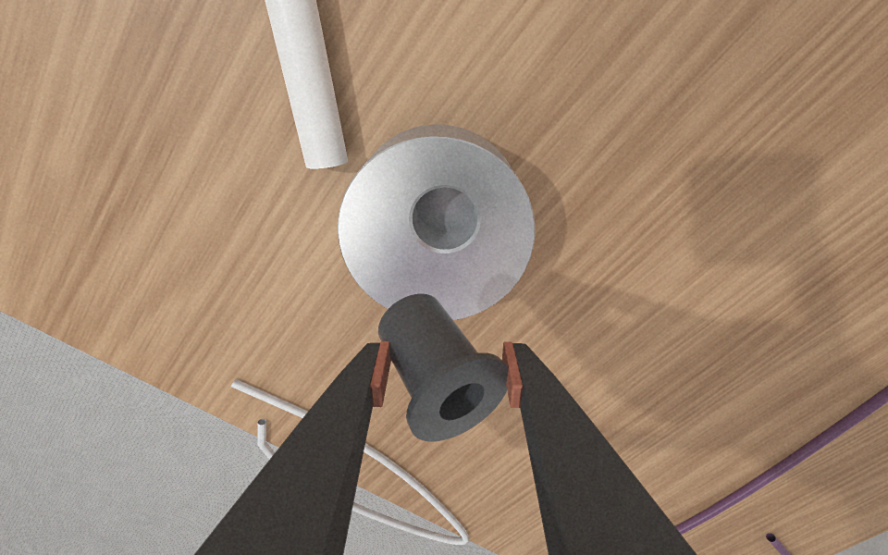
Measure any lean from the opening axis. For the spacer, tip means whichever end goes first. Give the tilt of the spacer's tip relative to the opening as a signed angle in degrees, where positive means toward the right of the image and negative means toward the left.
-28°
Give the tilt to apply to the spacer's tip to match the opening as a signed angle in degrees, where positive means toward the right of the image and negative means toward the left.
+28°
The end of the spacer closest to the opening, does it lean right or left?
It leans left.
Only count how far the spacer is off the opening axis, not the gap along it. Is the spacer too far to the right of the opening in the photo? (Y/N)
N
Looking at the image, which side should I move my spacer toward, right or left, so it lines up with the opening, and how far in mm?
Right, 8 mm
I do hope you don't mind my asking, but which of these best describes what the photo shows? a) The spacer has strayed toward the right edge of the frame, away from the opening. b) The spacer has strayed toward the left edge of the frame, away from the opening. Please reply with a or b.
b
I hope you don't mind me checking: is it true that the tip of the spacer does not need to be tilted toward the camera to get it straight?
Yes
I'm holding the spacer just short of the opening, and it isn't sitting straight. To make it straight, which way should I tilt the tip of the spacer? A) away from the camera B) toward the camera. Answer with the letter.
A
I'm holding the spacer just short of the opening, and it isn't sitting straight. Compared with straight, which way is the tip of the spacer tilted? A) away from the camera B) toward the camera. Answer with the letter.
B
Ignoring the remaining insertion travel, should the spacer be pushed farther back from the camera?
No.
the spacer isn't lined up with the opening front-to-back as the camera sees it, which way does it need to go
forward, toward the camera
